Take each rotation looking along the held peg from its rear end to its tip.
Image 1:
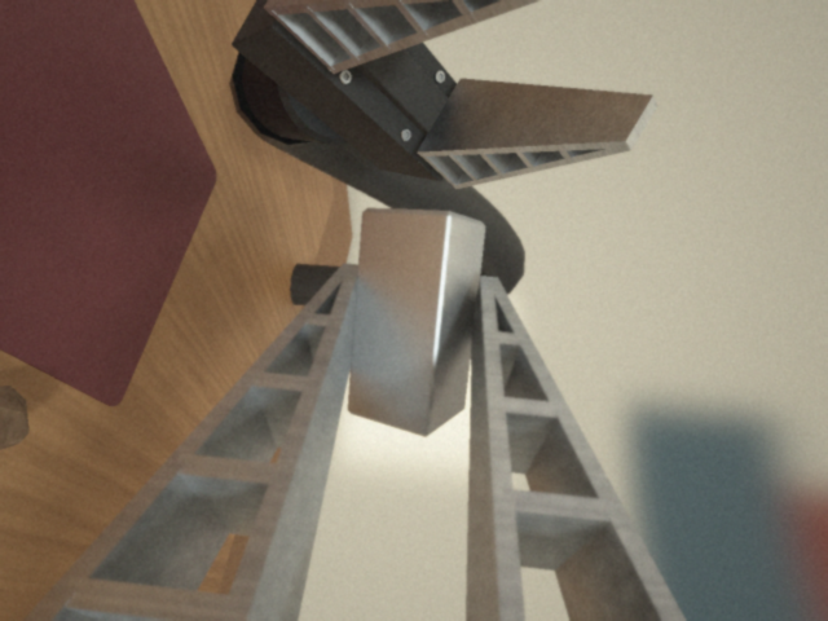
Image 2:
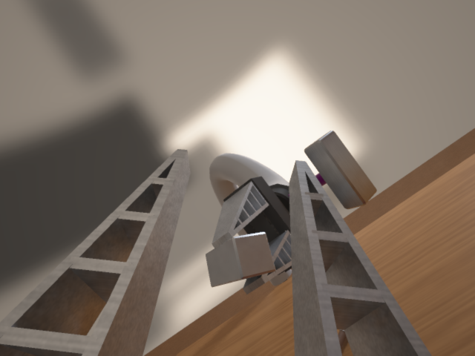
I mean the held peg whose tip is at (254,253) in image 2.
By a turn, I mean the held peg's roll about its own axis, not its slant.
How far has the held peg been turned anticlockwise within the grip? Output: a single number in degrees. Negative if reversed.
26
